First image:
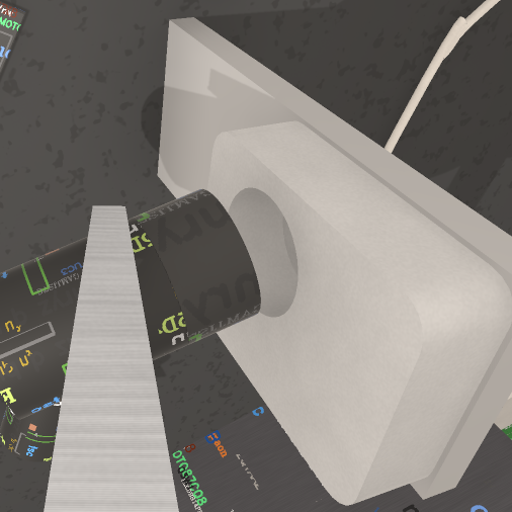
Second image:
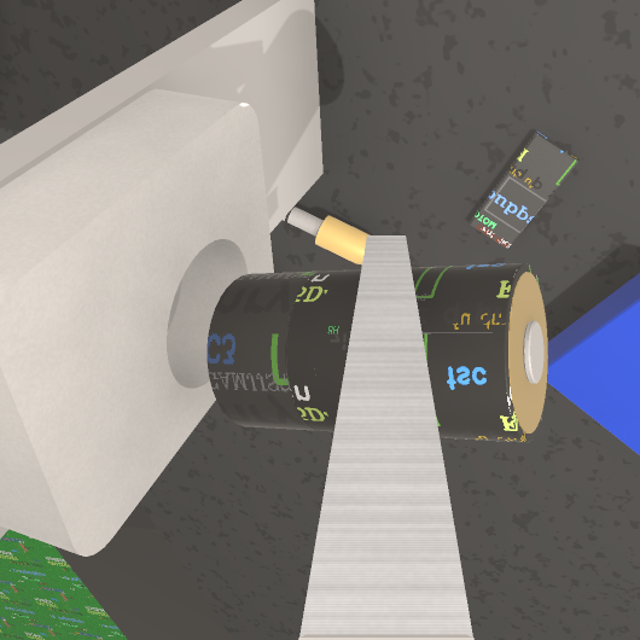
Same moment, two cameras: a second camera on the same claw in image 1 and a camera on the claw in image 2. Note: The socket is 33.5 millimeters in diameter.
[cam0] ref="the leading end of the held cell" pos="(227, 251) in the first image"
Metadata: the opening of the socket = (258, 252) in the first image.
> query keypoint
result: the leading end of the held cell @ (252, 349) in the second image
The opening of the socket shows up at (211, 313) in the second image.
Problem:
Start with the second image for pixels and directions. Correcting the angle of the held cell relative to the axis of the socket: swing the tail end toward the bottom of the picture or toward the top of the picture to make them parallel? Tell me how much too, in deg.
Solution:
down, 12°

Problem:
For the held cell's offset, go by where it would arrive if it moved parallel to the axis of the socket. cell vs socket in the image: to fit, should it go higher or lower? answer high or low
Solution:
high

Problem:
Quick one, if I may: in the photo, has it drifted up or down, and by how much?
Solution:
Down, 5.3 mm

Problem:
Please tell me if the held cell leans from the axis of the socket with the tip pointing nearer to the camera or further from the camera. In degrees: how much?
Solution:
further, 10°

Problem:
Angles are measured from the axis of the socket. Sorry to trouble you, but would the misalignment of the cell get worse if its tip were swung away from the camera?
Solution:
Yes

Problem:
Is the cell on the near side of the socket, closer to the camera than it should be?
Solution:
No

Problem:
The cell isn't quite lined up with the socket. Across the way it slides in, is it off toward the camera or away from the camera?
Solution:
away
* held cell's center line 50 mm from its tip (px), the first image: (36, 334)
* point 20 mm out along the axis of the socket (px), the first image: (187, 268)
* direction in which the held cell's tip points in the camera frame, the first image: [0.92, -0.39, 0.10]
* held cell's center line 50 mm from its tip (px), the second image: (473, 351)
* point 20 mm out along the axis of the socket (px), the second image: (293, 334)
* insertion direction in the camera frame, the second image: [-0.94, -0.21, 0.27]
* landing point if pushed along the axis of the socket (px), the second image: (208, 338)
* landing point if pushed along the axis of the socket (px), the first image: (267, 242)

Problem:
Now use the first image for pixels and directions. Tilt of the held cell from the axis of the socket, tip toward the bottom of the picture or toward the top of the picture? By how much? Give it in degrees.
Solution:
up, 11°

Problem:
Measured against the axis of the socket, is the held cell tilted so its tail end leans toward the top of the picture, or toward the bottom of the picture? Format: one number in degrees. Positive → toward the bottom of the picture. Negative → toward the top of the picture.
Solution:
11

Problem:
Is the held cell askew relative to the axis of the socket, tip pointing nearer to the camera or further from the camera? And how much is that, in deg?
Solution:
nearer, 12°
